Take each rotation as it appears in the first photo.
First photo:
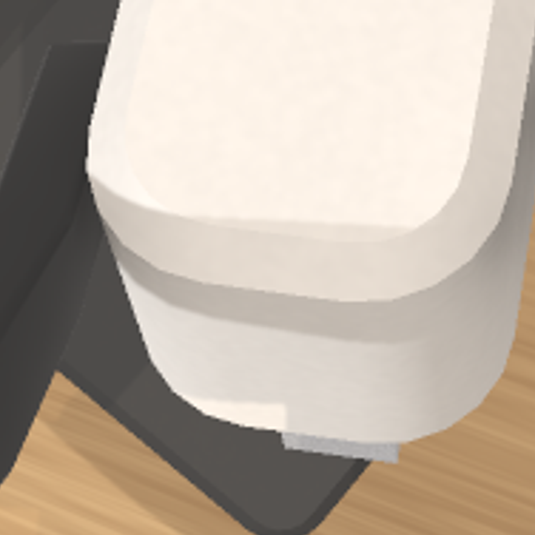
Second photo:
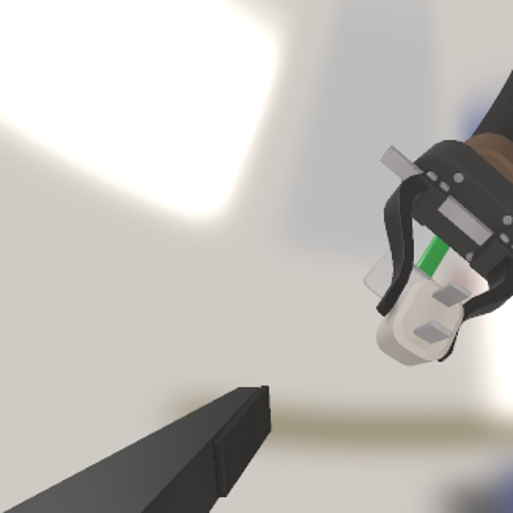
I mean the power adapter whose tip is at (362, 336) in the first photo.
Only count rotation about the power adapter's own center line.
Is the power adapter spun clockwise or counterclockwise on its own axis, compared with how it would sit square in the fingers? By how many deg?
clockwise, 8°
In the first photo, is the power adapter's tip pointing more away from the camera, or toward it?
away
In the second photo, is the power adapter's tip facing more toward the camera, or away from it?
toward
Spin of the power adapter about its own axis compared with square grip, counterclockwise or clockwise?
clockwise
